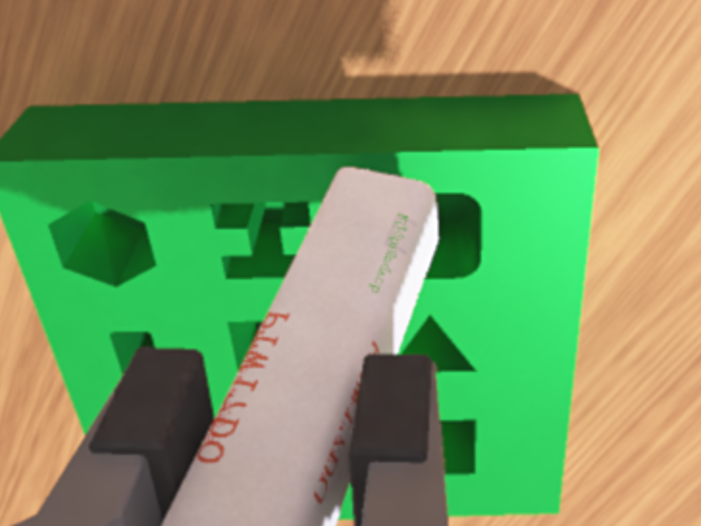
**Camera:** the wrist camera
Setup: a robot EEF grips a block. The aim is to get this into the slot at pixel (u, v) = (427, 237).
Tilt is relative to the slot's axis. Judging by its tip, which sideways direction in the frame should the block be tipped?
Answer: Left

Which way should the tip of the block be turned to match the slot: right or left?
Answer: Left

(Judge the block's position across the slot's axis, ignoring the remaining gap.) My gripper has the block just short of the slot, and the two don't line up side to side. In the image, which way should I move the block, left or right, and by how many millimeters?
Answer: Right, 6.4 mm

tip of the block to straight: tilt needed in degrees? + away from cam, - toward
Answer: +16.0°

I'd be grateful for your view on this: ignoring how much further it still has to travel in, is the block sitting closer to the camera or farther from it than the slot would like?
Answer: closer

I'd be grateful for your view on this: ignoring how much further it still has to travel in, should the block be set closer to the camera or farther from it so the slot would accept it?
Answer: farther

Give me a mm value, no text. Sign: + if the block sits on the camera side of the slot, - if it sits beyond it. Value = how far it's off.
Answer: 13.7
